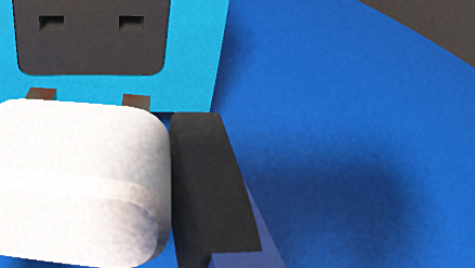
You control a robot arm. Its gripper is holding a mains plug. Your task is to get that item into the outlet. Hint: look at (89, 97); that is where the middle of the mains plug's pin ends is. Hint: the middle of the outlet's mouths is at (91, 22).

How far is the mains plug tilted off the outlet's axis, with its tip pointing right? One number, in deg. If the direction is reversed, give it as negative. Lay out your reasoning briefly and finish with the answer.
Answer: Tip at (89, 97)
30 mm back along its center line: (66, 175)
If it were straight, that would be at (91, 185)
The difference has a component of 23.9 px left
At about 5.49 px/mm, that's 23.9 / 5.49 = 4.4 mm
Its tail end leans asin(4.4 / 30) = 8° that way, so its tip points right
Answer: 8

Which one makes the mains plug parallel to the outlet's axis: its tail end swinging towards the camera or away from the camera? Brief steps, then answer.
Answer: Tip at (89, 97)
30 mm back along its center line: (66, 175)
If it were straight, that would be at (91, 185)
The difference has a component of 9.4 px towards the camera
At about 4.0 px/mm, that's 9.4 / 4.0 = 2.4 mm
Its tail end leans asin(2.4 / 30) = 5° that way, so its tip points away from the camera
Answer: Away

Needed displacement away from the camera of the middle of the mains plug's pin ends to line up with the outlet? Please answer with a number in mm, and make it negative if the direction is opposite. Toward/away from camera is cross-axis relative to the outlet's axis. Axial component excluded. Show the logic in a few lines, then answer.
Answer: Tip at (89, 97), outlet at (91, 22)
Gap along the axis ≈ 26.3 mm
Pushed straight in, it lands at (89, 48)
Its miss has a component of 25.4 px away from the camera
Scale that way ≈ 3.19 px/mm
Offset = 25.4 / 3.19 = 8.0 mm
Answer: -8.0

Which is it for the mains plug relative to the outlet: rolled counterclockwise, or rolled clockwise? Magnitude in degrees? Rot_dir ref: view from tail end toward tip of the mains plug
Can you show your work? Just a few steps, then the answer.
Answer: Across its tip, its midline runs from (31, 93) to (150, 102)
Matched to the outlet, that would run from (31, 93) to (150, 102)
So it's rolled about 0°
Answer: 0°

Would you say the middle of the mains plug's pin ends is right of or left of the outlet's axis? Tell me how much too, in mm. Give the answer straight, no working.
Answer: 0.8 mm left

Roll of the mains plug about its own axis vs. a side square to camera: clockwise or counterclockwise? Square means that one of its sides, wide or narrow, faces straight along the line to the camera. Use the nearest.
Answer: Counterclockwise
